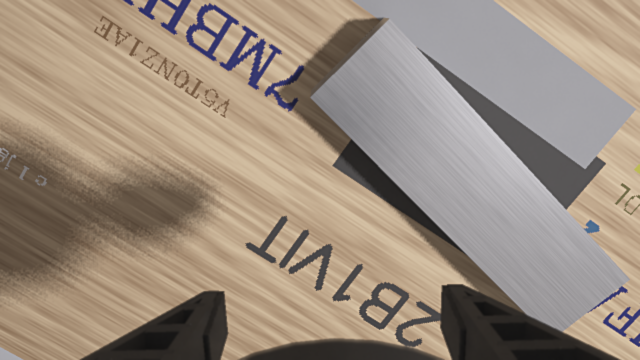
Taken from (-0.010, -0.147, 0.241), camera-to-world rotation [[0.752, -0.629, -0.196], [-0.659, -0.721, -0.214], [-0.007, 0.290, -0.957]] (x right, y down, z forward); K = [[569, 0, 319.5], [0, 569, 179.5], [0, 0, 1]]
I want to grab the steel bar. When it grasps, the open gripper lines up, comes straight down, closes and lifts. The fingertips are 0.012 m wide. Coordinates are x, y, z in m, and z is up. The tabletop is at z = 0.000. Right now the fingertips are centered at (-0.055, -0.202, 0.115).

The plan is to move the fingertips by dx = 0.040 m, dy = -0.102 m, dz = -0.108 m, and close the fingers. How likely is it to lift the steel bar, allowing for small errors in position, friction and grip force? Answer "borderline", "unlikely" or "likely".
unlikely

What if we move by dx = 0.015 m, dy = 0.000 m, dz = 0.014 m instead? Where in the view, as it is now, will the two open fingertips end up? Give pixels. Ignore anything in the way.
(265, 304) and (508, 298)

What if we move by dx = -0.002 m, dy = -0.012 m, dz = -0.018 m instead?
(260, 314) and (447, 309)

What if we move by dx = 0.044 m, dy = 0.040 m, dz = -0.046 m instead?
(263, 54) and (443, 48)

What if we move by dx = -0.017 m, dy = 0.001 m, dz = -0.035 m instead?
(203, 284) and (373, 279)
